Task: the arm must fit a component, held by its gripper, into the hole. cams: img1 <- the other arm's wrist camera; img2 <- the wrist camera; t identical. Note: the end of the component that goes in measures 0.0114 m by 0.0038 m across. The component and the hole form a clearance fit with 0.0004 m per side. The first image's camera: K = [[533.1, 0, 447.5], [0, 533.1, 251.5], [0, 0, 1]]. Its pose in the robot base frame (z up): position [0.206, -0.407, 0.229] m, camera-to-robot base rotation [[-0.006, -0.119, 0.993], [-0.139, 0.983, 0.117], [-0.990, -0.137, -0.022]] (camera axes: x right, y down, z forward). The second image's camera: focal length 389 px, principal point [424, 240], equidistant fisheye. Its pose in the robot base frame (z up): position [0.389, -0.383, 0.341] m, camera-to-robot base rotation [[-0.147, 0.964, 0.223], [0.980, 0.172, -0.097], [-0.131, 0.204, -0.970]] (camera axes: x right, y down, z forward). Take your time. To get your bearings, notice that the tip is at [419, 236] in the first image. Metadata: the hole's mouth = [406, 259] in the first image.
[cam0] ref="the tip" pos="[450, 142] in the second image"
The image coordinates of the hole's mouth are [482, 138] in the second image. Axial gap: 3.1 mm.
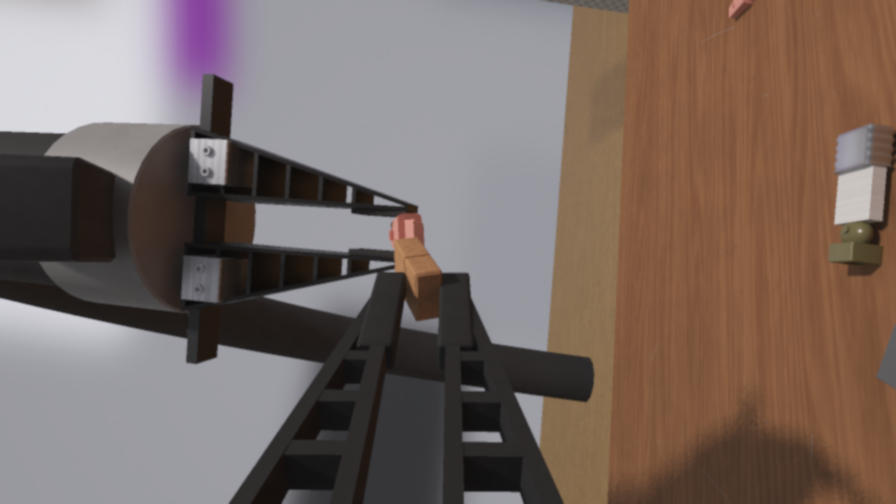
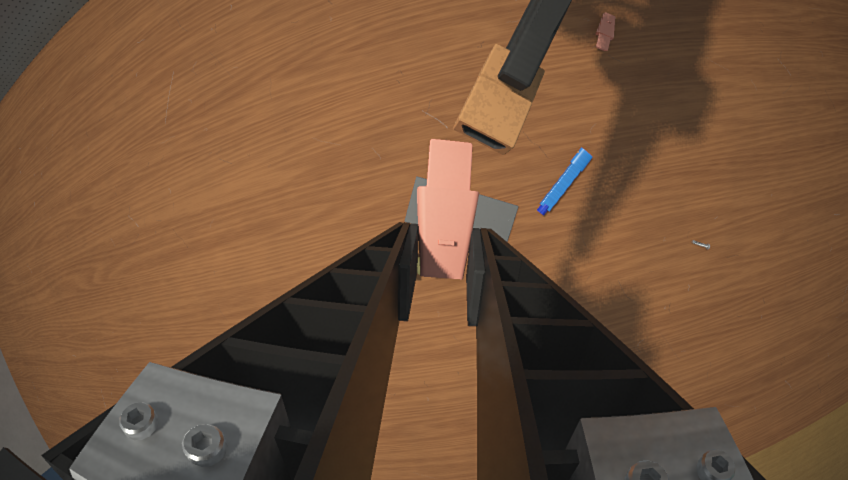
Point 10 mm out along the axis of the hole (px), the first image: [399, 248]
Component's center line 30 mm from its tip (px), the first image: [401, 234]
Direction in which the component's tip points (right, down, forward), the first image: [0.28, 0.05, -0.96]
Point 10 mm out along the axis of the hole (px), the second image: [467, 171]
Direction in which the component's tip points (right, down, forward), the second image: [0.08, -1.00, 0.05]
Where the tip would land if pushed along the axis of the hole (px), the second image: [455, 133]
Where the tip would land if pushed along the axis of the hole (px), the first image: [421, 239]
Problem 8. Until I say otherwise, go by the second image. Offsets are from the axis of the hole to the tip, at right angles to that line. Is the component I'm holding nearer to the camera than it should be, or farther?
It's farther than it should be.
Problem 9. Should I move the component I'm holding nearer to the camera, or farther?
I should move it nearer.
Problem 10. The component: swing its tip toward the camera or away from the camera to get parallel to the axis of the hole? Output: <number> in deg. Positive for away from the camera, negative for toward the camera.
3
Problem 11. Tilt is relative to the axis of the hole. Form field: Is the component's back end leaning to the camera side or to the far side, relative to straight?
The back end leans 3° to the far side.
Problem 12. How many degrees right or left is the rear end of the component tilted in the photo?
21° right.
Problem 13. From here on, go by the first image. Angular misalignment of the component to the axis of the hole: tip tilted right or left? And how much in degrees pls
Left, 1°
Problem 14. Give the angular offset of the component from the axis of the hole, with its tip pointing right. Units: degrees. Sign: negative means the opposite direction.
-1
